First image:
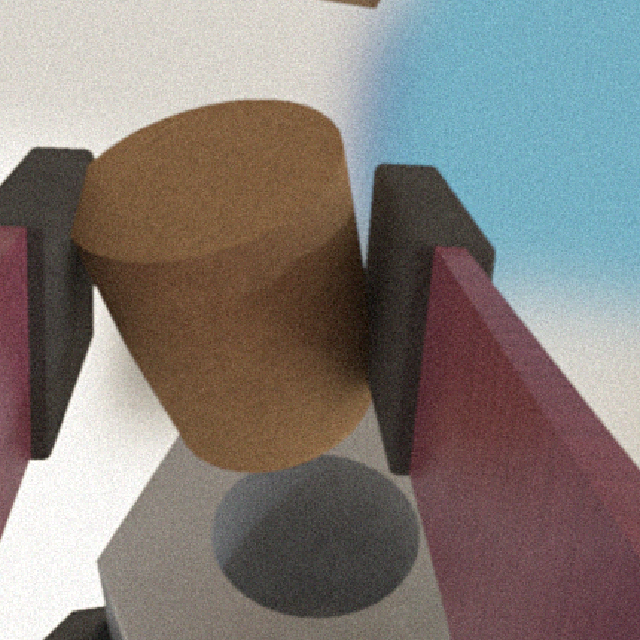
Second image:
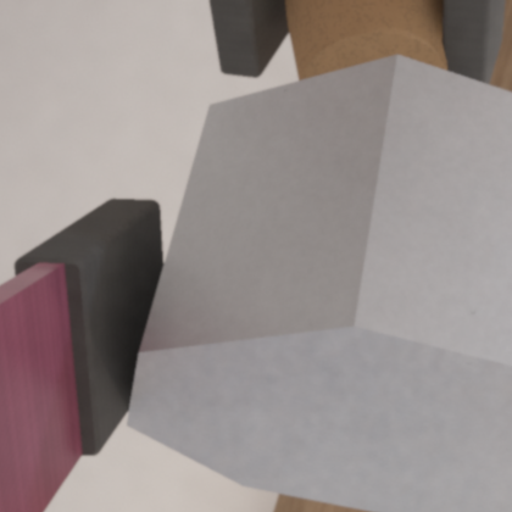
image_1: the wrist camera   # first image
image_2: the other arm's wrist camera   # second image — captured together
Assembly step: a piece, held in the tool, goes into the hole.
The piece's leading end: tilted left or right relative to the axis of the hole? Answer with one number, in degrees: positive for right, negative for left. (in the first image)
12
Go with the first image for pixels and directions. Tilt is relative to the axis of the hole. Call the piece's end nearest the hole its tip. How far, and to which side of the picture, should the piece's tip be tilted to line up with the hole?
12° to the left
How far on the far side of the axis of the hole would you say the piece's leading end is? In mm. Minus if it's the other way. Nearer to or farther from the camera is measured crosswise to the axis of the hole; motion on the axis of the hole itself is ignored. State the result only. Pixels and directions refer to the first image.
-2.4
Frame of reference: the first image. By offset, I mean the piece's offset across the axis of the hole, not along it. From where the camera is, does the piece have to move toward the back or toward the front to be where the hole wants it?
back
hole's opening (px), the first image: (315,530)
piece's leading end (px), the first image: (273,396)
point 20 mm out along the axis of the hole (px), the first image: (313,434)
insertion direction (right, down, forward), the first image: [0.04, 0.80, 0.60]
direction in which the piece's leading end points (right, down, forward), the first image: [0.24, 0.77, 0.59]
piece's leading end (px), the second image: (374,87)
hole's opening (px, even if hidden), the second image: (384,234)
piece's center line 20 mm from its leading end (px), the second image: (367,8)
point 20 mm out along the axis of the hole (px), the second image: (398,139)
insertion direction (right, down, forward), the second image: [-0.11, 0.87, -0.48]
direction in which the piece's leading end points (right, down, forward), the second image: [0.09, 0.87, -0.48]
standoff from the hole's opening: 29.6 mm
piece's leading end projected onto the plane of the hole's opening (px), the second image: (351,224)
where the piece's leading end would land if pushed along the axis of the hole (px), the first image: (280,543)
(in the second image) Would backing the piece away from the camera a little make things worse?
No
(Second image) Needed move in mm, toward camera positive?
-1.4 mm
